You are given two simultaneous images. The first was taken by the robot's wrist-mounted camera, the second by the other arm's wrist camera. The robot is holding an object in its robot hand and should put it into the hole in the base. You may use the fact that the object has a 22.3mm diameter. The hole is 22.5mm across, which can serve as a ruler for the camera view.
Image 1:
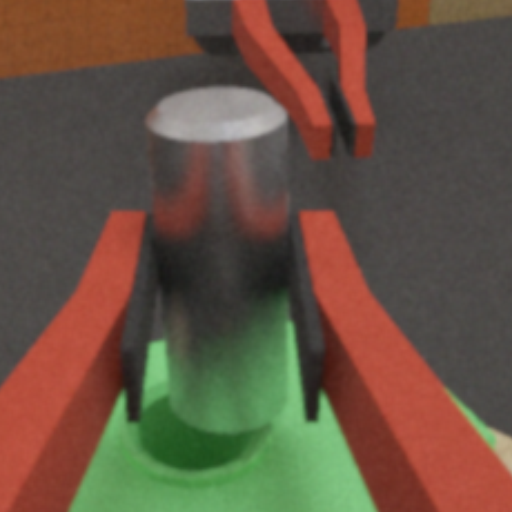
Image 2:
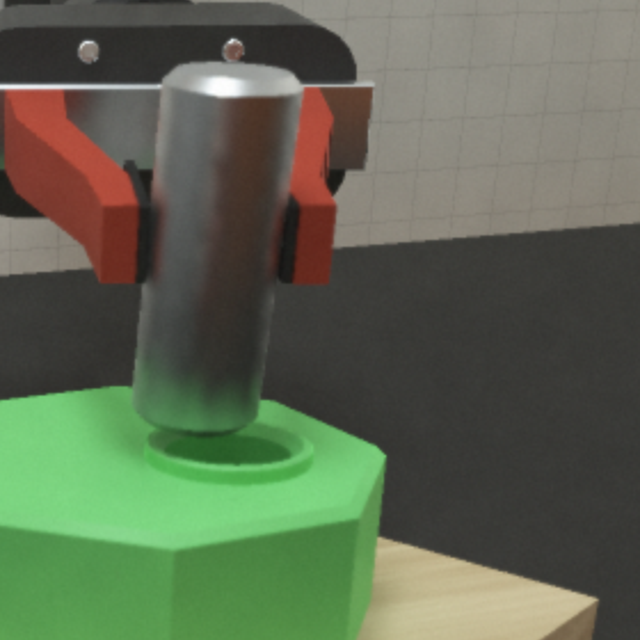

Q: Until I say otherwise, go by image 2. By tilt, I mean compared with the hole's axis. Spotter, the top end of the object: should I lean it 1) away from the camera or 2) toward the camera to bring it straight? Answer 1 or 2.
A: 1
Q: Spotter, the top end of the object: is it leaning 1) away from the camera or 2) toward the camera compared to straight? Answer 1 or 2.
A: 2
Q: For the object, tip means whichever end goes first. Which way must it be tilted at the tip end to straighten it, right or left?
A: right
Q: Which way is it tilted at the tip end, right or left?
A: left
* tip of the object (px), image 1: (229, 402)
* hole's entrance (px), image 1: (194, 420)
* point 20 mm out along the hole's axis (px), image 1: (193, 343)
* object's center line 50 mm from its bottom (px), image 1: (218, 159)
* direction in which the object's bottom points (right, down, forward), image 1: [0.04, 0.96, 0.26]
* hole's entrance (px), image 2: (228, 442)
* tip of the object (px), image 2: (193, 417)
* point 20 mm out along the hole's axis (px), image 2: (235, 332)
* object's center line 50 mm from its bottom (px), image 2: (226, 131)
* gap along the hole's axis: 4.7 mm
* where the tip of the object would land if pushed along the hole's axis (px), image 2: (191, 442)
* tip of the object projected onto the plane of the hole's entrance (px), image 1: (229, 419)
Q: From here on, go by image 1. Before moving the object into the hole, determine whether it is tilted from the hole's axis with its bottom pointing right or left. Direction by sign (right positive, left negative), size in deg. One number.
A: 3
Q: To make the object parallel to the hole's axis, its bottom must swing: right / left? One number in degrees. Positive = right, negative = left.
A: -3
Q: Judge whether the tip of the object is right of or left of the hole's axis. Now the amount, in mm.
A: right, 6.6 mm
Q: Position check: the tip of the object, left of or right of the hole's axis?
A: right
